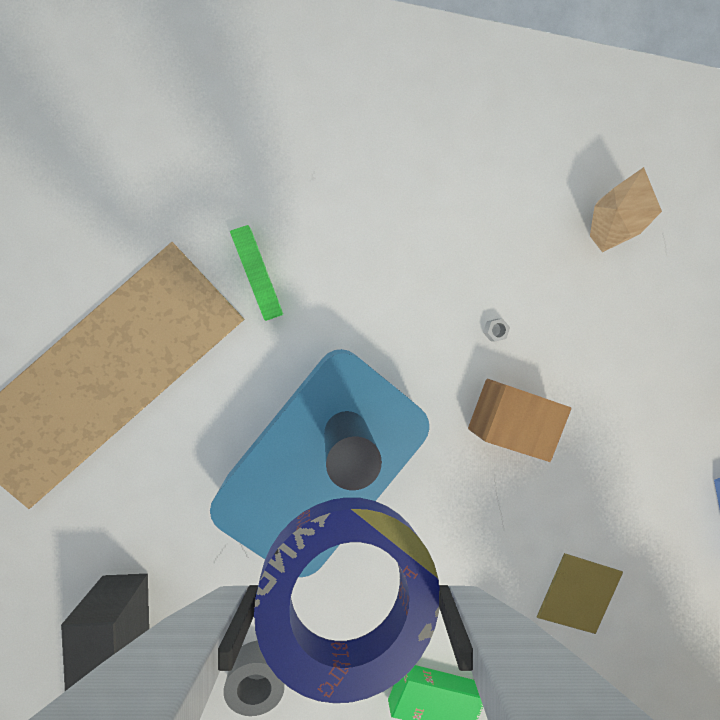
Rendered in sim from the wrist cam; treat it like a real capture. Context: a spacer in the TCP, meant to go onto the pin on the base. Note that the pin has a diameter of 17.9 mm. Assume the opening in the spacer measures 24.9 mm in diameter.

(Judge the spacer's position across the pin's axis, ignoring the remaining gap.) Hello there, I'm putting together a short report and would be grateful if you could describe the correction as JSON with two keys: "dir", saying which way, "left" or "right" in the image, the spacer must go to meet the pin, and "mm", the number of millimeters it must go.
{"dir": "right", "mm": 7.3}

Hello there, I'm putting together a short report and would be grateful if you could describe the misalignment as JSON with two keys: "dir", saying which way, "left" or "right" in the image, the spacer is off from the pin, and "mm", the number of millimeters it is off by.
{"dir": "left", "mm": 7.3}

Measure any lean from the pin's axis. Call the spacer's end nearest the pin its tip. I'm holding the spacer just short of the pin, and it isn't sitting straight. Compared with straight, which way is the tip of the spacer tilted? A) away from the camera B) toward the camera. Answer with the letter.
A

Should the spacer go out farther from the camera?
No

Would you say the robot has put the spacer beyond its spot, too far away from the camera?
Yes

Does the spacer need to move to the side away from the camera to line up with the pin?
No

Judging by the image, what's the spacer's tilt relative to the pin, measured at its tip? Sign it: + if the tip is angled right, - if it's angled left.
-3.9°

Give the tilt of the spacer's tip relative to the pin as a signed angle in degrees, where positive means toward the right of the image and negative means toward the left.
-3.9°

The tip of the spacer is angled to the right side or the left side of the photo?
It is angled to the left side.
